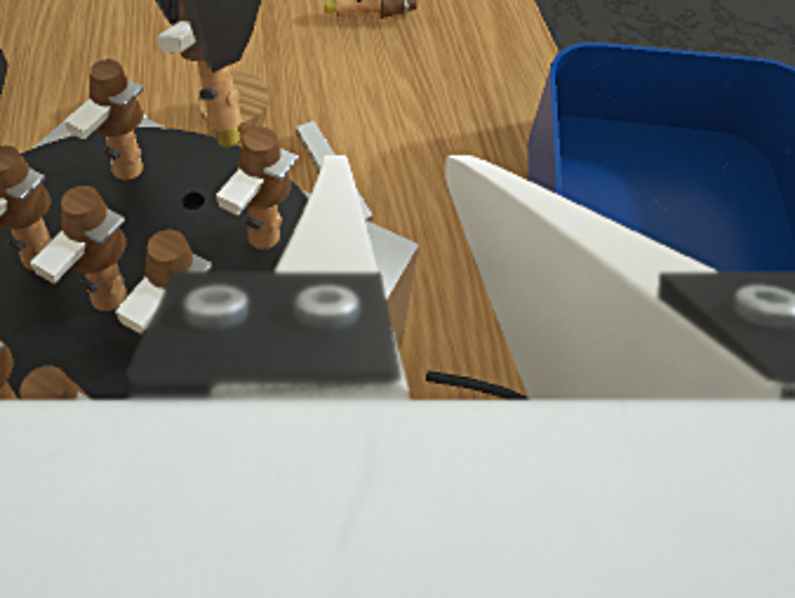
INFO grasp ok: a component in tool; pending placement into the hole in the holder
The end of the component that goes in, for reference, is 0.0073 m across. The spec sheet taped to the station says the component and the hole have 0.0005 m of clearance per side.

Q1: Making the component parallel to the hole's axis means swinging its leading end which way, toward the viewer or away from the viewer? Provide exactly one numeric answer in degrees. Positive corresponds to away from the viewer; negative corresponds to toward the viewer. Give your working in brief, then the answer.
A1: If it were straight, the component would be seen about 44° from end-on
It's seen about 62° from end-on
Its tail end leans 62 - 44 = 18° away from the viewer, so its leading end points toward the viewer
Answer: 18

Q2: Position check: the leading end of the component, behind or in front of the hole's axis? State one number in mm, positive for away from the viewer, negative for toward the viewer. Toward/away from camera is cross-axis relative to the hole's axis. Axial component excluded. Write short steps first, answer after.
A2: Leading end at [229, 141], hole at [193, 200]
Gap along the axis ≈ 28.0 mm
Pushed straight in, it lands at [233, 194]
Its miss has a component of 2.3 px away from the viewer
Scale that way ≈ 2.1 px/mm
Offset = 2.3 / 2.1 = 1.1 mm
Answer: 1.1
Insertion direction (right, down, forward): [-0.03, 0.70, 0.71]
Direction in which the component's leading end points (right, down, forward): [0.13, 0.88, 0.46]
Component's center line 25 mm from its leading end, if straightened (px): [225, 88]
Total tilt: 19°
